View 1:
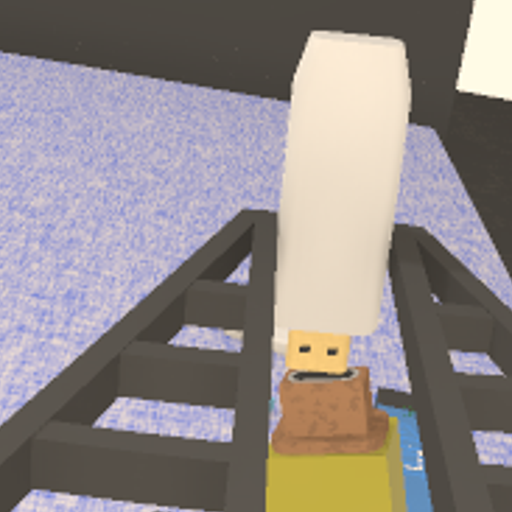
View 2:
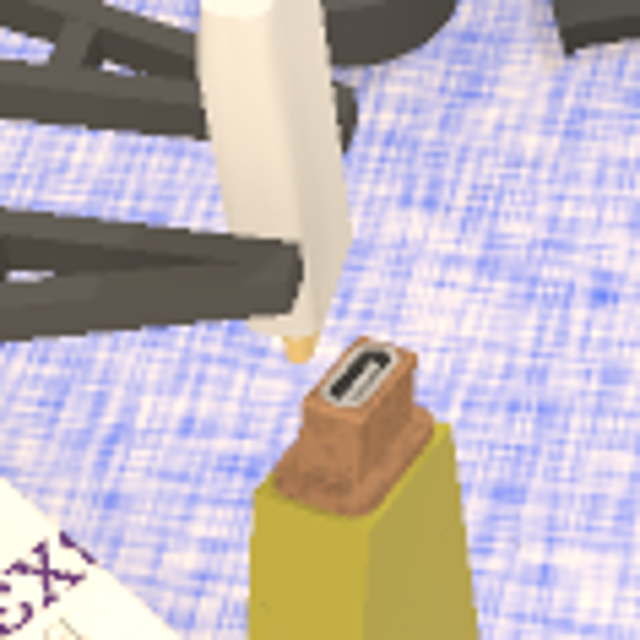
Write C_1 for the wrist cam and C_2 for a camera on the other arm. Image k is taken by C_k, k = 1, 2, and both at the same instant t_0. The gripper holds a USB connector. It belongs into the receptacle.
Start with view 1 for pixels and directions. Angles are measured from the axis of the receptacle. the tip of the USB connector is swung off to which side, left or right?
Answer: left

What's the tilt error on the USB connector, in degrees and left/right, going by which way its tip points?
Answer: 14° left

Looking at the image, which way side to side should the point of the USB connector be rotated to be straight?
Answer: Right

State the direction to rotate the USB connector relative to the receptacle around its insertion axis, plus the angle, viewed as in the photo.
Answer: clockwise, 12°

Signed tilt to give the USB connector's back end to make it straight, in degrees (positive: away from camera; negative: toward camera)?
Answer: +5°

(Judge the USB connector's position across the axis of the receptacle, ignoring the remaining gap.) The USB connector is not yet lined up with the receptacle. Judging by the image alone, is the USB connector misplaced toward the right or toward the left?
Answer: Toward the left

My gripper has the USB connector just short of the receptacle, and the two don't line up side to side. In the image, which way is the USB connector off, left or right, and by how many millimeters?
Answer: Left, 0.9 mm

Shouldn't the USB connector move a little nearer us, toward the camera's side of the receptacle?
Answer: No
